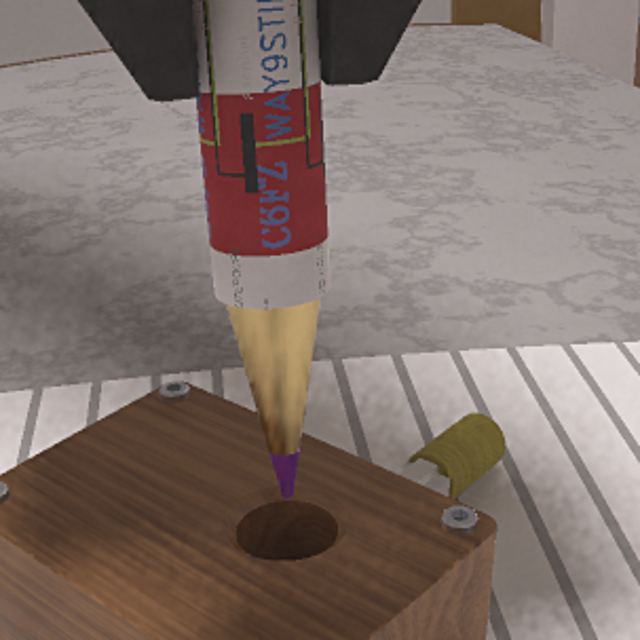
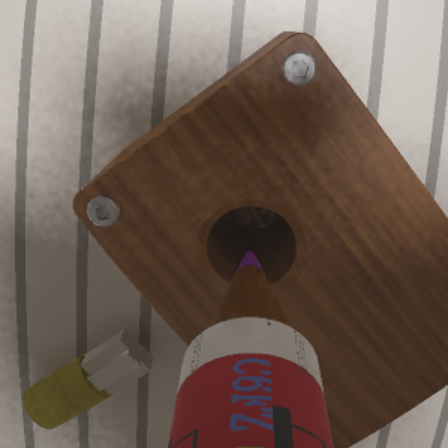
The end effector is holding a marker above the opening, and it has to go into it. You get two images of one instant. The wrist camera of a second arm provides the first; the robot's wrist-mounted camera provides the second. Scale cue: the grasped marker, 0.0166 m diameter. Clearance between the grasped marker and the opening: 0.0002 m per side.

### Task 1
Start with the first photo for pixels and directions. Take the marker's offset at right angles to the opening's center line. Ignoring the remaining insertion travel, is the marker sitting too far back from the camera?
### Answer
No.

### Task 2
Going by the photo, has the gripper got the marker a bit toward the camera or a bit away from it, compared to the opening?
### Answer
A bit toward the camera, 2 mm.

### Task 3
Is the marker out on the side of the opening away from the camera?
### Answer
No

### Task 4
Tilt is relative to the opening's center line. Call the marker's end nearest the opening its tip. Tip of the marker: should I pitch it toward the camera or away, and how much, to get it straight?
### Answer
Away, 3°

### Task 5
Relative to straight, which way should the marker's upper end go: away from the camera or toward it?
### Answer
Its upper end should go toward the camera.

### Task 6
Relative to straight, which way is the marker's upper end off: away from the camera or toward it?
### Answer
Its upper end is off away from the camera.
